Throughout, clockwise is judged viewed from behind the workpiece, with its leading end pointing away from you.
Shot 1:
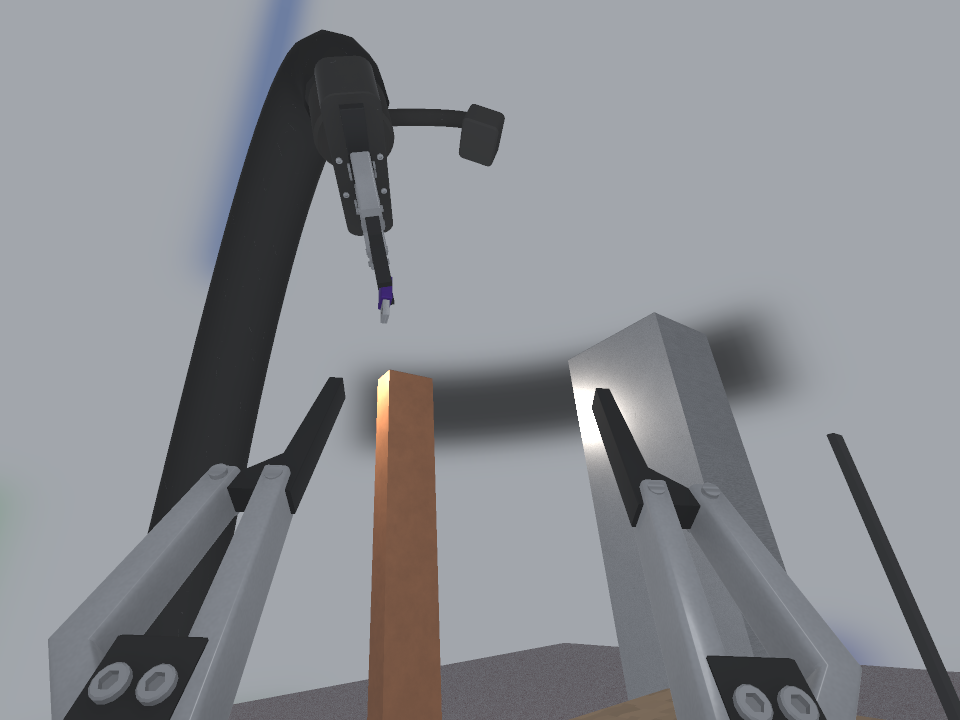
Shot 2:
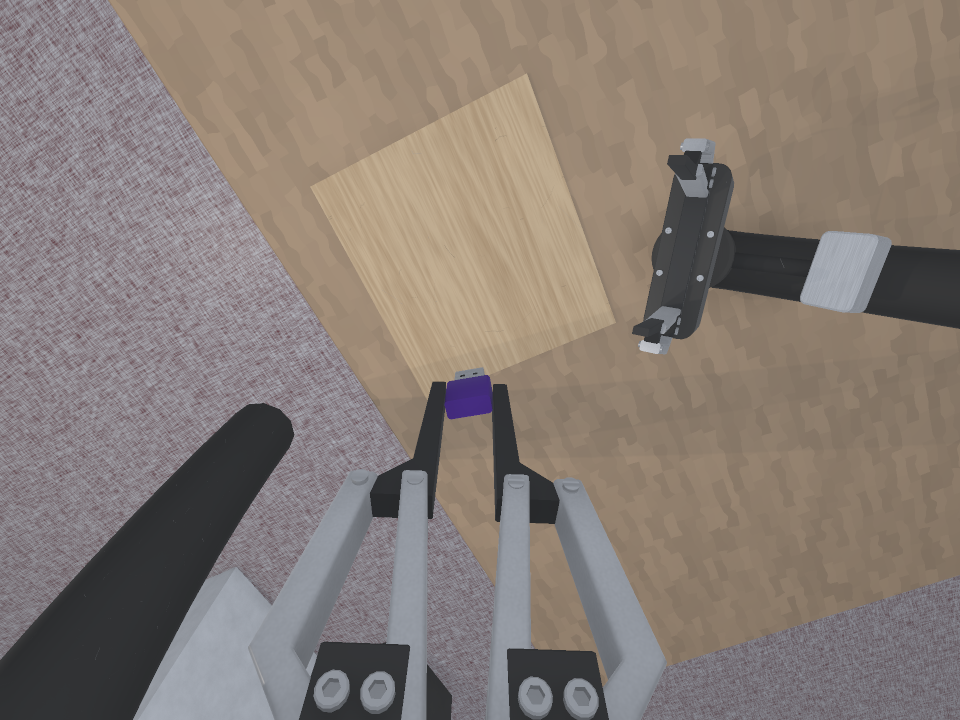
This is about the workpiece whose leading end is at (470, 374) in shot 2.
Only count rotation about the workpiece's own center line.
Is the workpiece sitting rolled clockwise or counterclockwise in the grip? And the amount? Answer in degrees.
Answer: 13° counterclockwise

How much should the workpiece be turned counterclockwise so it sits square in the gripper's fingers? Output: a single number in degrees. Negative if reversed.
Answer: -13
